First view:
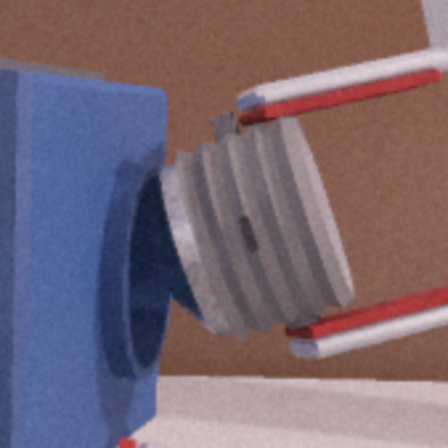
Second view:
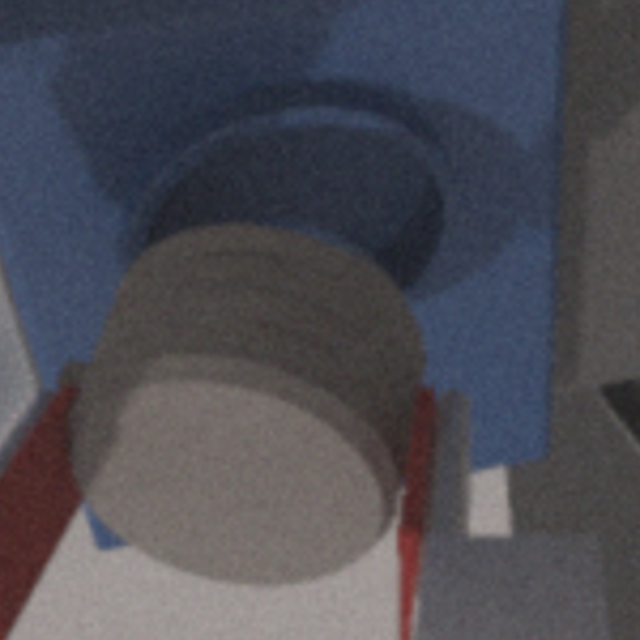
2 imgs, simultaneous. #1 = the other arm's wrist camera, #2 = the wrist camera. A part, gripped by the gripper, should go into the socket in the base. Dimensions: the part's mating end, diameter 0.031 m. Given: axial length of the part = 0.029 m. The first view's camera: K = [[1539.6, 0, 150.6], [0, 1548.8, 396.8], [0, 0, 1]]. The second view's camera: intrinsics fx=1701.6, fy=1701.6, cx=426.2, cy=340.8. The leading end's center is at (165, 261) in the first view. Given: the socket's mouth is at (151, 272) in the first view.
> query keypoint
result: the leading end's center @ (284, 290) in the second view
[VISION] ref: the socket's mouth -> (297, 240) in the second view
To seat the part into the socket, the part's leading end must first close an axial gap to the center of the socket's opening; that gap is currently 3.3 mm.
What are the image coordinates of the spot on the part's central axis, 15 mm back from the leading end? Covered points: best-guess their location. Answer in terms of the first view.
(246, 233)
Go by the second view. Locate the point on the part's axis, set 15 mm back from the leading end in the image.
(256, 387)
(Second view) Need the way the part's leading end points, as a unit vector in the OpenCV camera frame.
[0.14, -0.71, 0.69]
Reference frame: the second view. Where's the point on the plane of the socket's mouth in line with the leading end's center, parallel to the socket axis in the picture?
(279, 269)
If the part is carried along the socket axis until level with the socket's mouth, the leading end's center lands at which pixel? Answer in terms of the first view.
(146, 260)
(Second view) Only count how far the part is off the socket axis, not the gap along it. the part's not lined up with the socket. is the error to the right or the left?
to the left
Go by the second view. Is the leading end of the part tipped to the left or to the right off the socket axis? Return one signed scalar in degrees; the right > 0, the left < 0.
21
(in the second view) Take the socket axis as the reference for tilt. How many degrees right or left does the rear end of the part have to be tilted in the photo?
21° right.
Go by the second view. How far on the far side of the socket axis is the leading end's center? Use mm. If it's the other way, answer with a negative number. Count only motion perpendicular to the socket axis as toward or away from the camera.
4
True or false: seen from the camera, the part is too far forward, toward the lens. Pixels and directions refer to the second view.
False
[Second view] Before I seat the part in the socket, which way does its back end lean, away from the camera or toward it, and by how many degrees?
Toward the camera, by 6 degrees.
